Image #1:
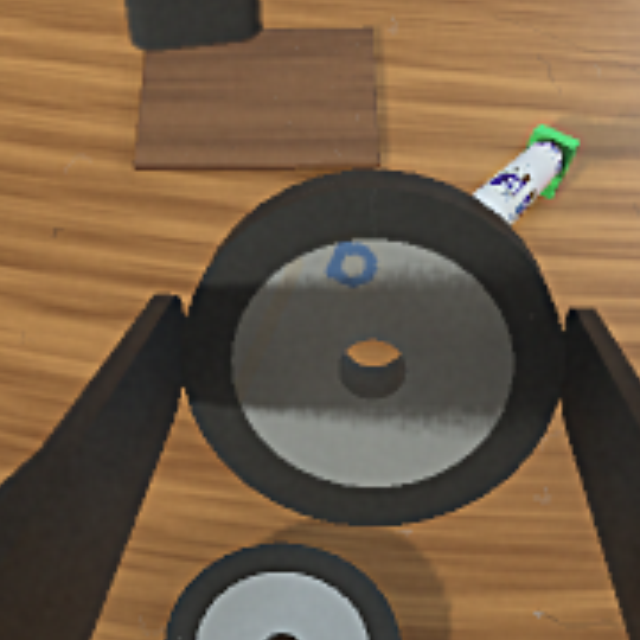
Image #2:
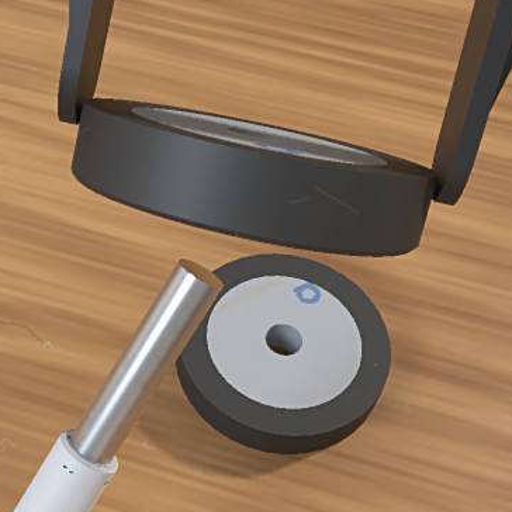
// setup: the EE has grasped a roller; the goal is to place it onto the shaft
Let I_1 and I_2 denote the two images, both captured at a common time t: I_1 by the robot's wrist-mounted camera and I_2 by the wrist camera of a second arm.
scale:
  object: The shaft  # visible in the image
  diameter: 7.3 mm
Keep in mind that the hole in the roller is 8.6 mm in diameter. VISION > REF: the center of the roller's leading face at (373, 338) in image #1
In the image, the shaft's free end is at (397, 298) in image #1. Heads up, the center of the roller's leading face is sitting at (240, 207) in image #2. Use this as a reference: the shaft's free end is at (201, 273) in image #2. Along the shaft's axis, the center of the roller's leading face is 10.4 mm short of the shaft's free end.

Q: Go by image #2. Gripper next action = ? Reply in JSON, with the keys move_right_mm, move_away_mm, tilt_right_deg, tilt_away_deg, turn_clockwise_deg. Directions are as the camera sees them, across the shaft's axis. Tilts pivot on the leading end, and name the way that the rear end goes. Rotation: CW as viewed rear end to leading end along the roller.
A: {"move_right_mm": 0.3, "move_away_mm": -2.7, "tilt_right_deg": 19, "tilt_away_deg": -2, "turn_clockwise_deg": 0}
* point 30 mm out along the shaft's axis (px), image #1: (318, 367)
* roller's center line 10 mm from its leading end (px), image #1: (372, 369)
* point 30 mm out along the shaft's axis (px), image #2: (317, 87)
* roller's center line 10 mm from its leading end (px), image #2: (256, 137)
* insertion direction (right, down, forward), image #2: [-0.47, 0.82, 0.32]
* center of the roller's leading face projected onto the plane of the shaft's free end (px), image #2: (202, 268)
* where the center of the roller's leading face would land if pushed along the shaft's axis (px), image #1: (397, 316)

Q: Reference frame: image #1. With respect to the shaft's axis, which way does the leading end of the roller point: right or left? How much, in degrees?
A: left, 18 degrees

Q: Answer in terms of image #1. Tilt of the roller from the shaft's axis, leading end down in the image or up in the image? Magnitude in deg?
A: up, 4 degrees

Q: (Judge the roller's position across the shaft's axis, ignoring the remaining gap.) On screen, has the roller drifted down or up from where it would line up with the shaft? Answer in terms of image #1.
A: Down

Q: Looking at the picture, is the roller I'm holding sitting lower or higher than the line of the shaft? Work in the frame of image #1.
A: lower
